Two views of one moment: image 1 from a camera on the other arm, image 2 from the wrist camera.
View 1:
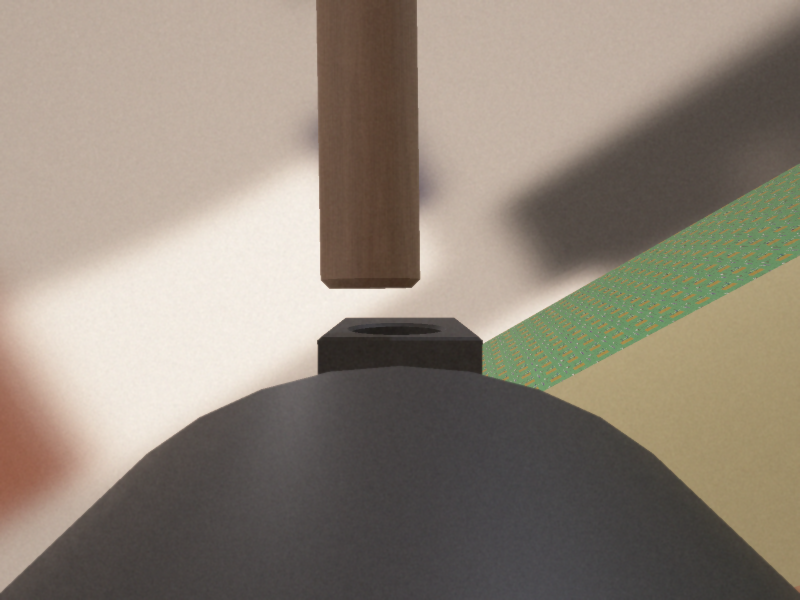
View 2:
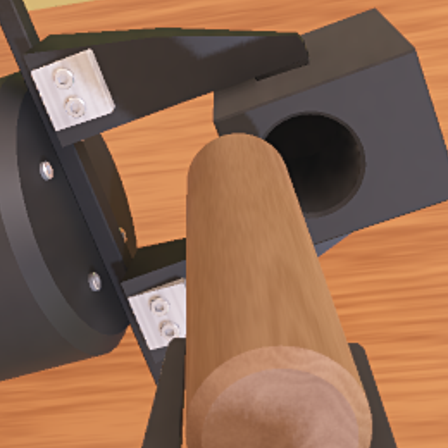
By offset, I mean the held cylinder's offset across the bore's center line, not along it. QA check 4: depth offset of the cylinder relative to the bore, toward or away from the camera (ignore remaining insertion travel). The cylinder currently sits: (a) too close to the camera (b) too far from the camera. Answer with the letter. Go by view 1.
a
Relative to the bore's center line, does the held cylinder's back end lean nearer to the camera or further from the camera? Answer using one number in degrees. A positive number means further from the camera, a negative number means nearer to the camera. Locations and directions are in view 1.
3
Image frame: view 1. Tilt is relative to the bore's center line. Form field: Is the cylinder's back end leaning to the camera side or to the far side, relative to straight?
The back end leans 3° to the far side.
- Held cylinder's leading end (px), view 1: [370, 288]
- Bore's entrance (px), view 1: [396, 328]
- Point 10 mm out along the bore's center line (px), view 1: [396, 291]
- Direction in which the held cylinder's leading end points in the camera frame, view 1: [0.01, 1.00, 0.01]
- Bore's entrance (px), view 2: [309, 165]
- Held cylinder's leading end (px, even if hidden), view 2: [237, 180]
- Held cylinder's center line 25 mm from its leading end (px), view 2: [242, 214]
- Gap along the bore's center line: 11 mm
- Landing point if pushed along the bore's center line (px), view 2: [236, 165]
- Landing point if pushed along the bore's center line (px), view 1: [371, 336]
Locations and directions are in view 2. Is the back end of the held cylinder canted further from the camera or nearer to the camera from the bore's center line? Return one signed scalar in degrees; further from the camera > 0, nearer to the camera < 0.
-1
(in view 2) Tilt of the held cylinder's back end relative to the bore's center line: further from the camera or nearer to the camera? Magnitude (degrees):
Nearer, 1 degree
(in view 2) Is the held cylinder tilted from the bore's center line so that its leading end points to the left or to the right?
Left
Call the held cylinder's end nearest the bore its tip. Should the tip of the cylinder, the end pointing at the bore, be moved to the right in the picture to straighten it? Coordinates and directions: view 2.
Yes
